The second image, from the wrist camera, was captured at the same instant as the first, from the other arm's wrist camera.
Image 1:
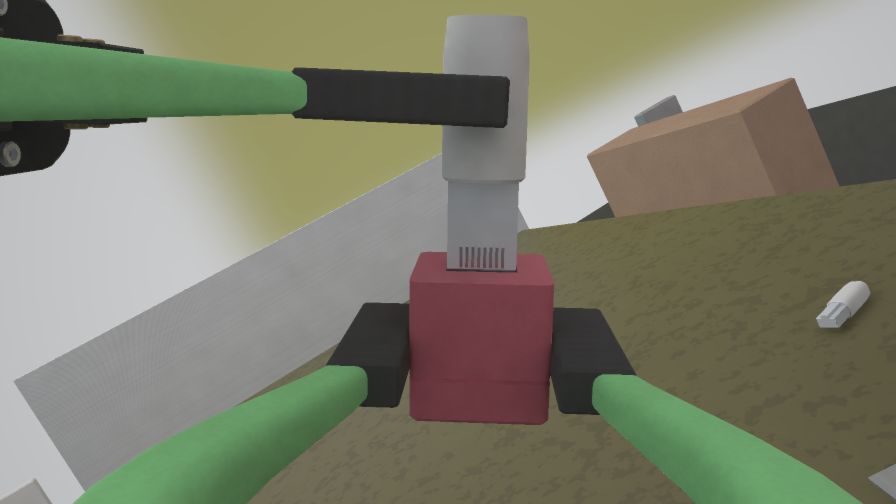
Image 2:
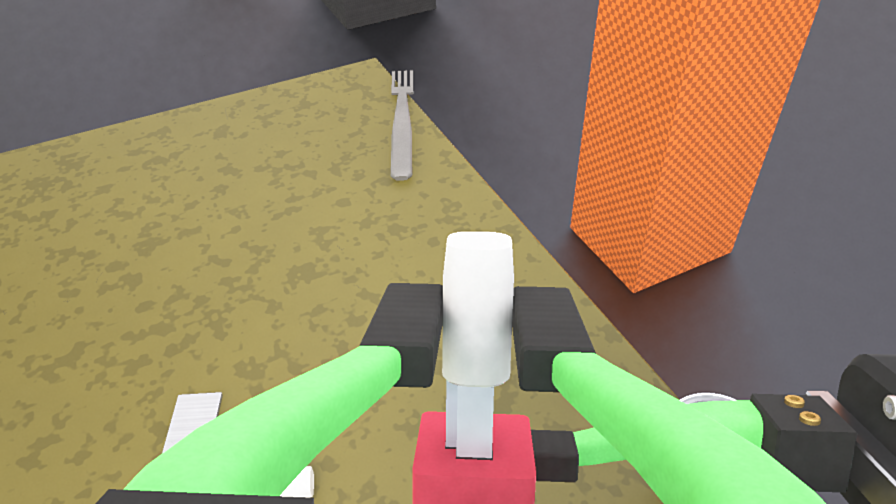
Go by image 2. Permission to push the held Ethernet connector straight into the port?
Yes. It's lined up and straight, so slide it straight in.
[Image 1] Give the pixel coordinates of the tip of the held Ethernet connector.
(481, 266)
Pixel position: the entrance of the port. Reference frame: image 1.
(481, 266)
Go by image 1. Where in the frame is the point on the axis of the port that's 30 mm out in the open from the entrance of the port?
(485, 88)
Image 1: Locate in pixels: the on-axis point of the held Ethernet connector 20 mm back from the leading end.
(484, 149)
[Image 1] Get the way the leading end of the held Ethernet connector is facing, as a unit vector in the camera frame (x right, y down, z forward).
[-0.01, 0.98, 0.21]
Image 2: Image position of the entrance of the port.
(474, 442)
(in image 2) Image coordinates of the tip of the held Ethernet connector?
(474, 441)
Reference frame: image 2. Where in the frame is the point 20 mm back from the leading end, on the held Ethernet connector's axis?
(476, 347)
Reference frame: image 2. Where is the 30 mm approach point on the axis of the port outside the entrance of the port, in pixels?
(478, 297)
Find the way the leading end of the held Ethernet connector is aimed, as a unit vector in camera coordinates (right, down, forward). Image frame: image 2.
[-0.01, 0.96, 0.26]
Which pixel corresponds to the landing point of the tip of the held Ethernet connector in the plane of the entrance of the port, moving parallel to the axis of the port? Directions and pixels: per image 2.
(474, 442)
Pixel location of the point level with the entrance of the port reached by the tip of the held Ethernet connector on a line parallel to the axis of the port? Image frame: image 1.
(481, 266)
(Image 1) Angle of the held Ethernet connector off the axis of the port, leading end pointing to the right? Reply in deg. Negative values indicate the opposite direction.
0.0
